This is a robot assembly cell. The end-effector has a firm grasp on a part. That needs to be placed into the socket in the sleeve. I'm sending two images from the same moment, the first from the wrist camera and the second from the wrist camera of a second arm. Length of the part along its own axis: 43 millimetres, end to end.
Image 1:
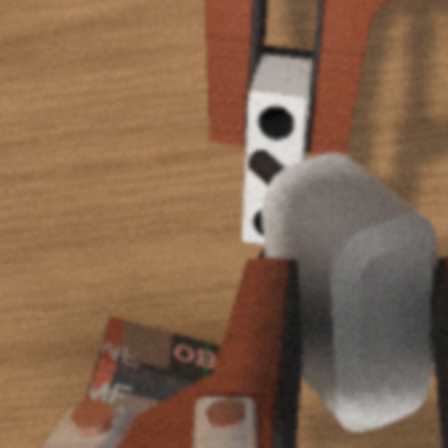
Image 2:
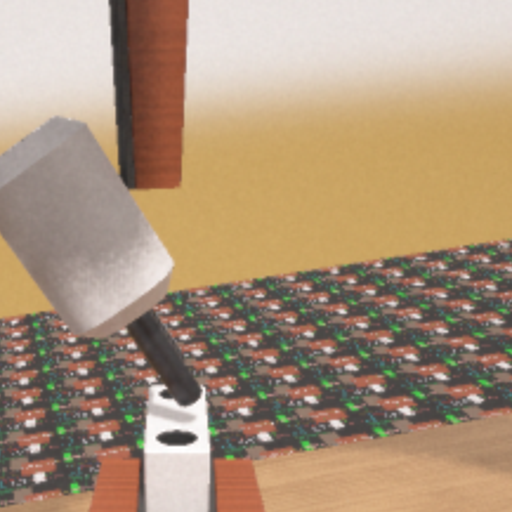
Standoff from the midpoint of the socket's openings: 0.35 cm

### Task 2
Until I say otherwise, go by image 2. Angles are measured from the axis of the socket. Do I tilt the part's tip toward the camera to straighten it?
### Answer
Yes.

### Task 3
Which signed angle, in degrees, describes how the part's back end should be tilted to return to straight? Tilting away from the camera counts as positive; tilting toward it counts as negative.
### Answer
+2°

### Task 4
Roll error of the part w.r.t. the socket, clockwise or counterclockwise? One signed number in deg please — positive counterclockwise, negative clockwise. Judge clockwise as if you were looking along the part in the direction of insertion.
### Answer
8

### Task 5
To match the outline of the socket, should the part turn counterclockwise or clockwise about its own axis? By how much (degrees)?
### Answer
Clockwise, 8°
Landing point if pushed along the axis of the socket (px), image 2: [183, 403]
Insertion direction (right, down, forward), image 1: [0.03, -0.60, 0.80]
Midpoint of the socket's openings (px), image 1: [272, 174]
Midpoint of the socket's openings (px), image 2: [176, 414]
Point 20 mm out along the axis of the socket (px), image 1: [260, 232]

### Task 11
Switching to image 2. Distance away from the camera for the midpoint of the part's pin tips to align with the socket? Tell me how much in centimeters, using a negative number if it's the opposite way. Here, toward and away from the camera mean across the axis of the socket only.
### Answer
-0.50

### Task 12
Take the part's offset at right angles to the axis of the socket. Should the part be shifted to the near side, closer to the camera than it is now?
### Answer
Yes
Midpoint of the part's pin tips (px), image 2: [183, 382]

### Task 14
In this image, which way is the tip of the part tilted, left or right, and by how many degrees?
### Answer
Right, 33 degrees

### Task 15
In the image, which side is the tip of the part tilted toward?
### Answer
Right
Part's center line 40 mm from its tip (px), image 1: [386, 330]
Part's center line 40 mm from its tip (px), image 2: [32, 157]
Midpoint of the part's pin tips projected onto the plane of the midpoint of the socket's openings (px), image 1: [264, 199]
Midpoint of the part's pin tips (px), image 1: [262, 209]
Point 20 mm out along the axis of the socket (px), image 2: [176, 286]
